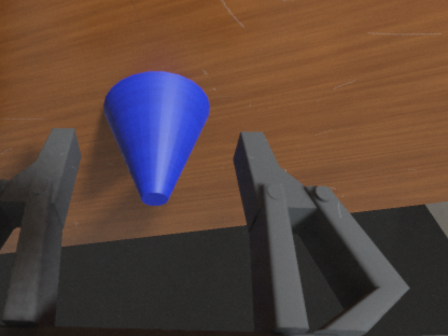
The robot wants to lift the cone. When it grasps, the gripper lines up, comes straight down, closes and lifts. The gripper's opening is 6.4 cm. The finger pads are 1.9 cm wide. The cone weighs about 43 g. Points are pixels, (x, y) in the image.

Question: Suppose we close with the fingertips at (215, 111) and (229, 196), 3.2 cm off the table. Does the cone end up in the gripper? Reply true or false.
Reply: false
